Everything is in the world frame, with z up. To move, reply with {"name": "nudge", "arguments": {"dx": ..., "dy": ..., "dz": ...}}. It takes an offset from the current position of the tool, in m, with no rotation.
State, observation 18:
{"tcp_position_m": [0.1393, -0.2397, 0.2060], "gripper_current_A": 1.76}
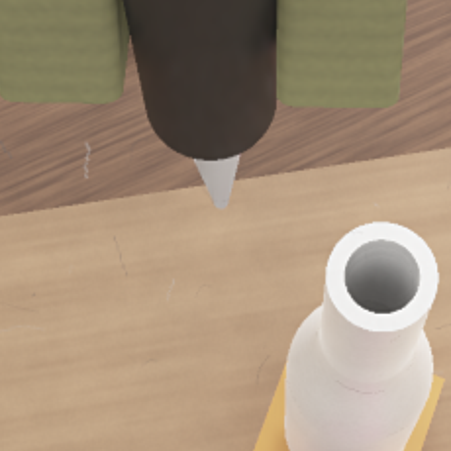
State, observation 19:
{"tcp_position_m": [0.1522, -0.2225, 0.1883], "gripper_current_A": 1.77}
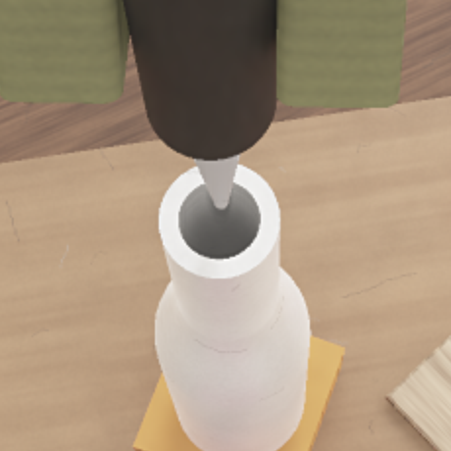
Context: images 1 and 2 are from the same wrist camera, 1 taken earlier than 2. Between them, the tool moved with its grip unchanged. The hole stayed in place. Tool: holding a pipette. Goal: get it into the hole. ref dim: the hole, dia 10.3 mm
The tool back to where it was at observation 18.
{"name": "nudge", "arguments": {"dx": -0.0129, "dy": -0.0172, "dz": 0.0177}}
